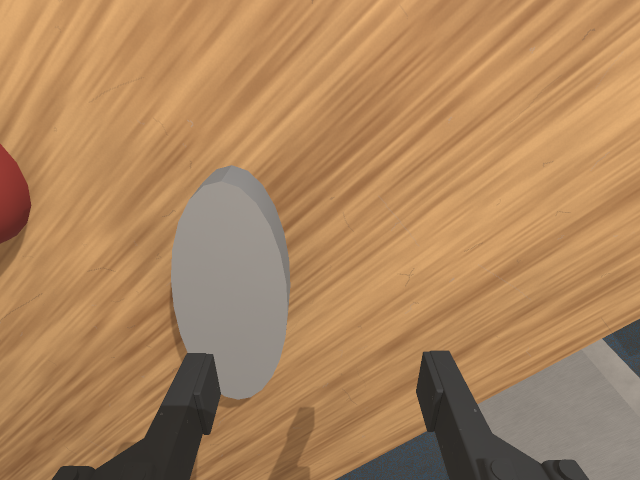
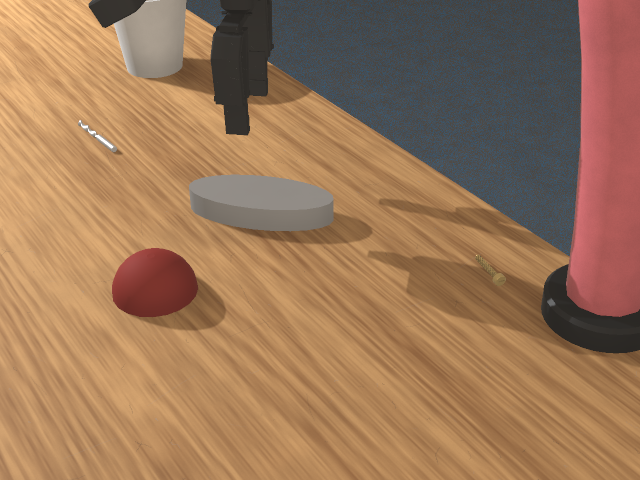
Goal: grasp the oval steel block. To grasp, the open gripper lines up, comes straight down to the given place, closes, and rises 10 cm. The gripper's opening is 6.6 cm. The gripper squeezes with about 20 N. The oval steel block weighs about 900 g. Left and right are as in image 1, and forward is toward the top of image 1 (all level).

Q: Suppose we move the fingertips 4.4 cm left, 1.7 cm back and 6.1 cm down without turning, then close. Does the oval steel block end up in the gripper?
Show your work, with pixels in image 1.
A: Open fingertips: [162, 300] and [296, 298]
Their height above the table: 1.5 cm
Way in: clear.
The fingers overlap it by 0.7 cm from their tips.
Width at the pads: 5.4 cm
Once gripped, the pads press on it head-on.
Weight: about 900 g
Center of mass: [235, 296], 0.1 cm horizontally from the middle of where it's gripped
The pads can hold that.
Answer: Yes.
